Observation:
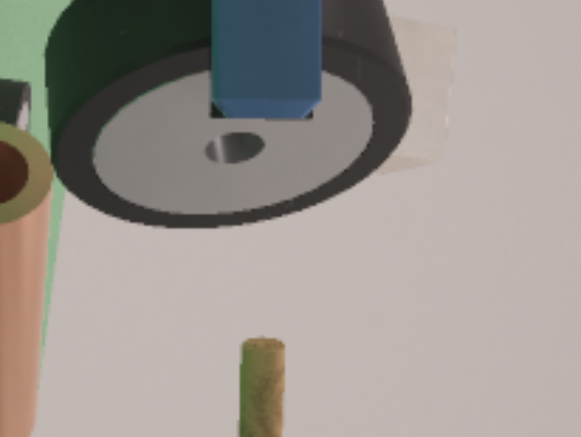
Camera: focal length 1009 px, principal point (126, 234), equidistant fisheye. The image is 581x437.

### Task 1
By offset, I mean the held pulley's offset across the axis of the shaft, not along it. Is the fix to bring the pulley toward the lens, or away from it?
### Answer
Toward the lens, 5.1 mm.

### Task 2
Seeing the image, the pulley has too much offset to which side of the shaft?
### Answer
The left

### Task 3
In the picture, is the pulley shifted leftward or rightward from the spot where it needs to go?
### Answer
It's shifted leftward.

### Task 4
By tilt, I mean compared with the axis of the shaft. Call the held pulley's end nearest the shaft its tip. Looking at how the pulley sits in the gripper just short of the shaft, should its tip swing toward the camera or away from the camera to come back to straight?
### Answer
Its tip should swing 32° away from the camera.

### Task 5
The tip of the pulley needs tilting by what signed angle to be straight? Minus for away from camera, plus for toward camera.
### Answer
-32°

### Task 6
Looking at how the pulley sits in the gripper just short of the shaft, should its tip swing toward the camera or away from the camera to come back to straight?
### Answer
Its tip should swing 32° away from the camera.

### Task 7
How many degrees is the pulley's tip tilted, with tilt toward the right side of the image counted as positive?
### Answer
9°

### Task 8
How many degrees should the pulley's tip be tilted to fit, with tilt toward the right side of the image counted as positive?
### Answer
-9°
